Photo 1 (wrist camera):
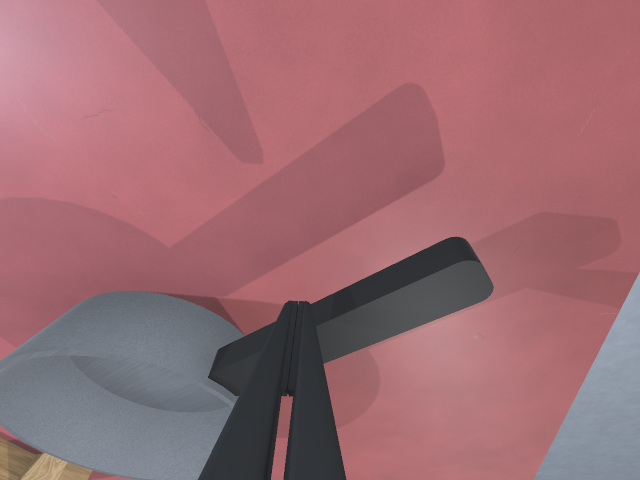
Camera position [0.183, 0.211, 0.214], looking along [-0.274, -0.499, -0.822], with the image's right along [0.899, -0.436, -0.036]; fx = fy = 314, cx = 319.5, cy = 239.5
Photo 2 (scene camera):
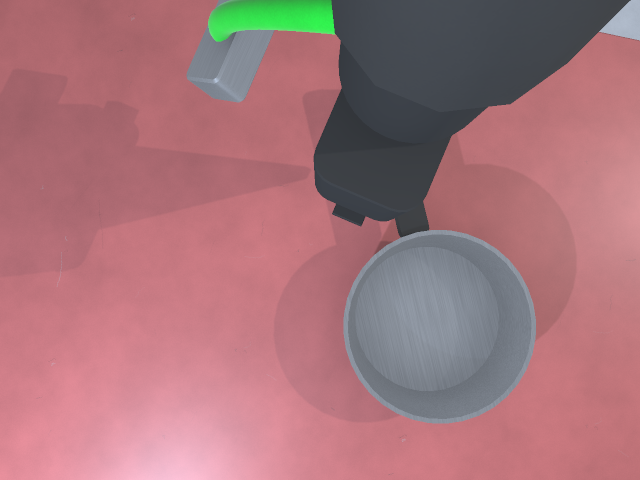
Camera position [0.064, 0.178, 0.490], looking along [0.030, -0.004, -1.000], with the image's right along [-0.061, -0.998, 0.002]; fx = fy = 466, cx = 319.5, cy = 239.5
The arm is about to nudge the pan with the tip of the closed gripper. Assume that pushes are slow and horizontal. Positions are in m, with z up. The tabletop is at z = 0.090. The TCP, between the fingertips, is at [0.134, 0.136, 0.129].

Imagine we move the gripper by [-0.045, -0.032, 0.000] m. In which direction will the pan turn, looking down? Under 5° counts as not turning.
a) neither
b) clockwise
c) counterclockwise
b

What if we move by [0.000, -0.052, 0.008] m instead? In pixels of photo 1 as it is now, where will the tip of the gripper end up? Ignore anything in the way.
[351, 390]

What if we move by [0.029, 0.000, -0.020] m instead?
[363, 248]
